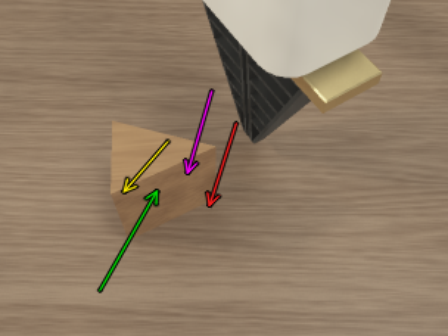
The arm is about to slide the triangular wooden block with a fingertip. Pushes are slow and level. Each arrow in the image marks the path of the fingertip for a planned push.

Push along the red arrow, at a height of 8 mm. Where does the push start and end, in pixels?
From [236, 123] to [209, 205]

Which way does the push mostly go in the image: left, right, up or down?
down

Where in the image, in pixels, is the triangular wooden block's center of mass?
[152, 180]

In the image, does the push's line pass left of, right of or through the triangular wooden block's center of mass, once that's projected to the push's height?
Right of it

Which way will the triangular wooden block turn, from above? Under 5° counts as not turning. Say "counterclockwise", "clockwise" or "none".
clockwise
